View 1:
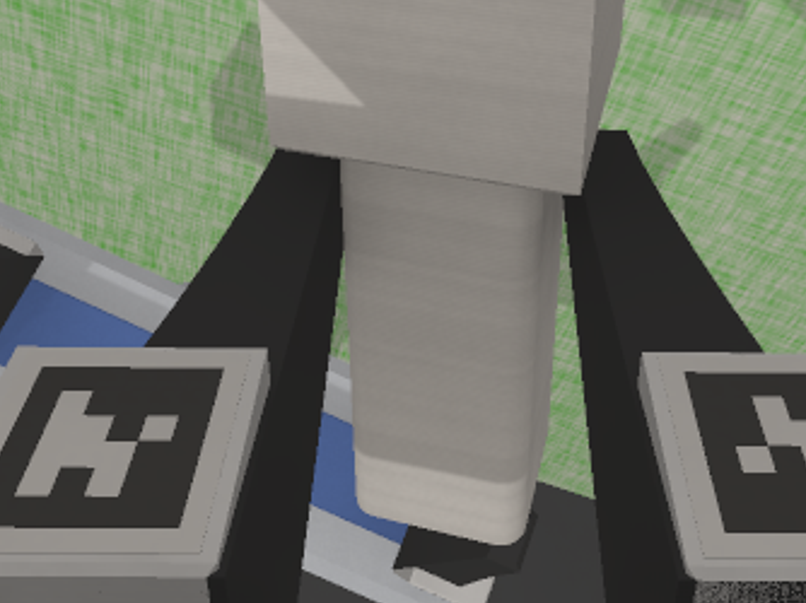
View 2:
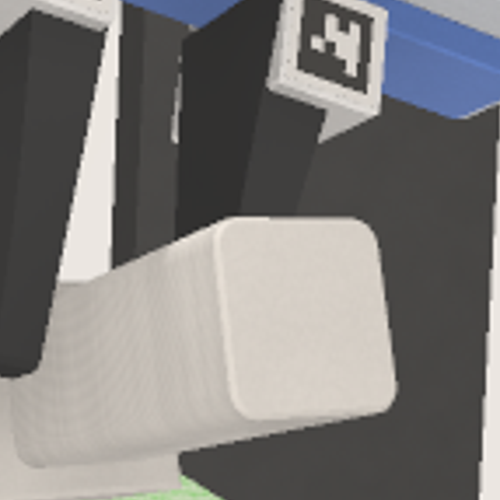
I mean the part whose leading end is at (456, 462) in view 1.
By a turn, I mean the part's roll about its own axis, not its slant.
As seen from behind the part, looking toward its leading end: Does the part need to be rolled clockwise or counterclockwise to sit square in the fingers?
Counterclockwise
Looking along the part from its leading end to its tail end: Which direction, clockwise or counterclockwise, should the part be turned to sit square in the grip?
Clockwise
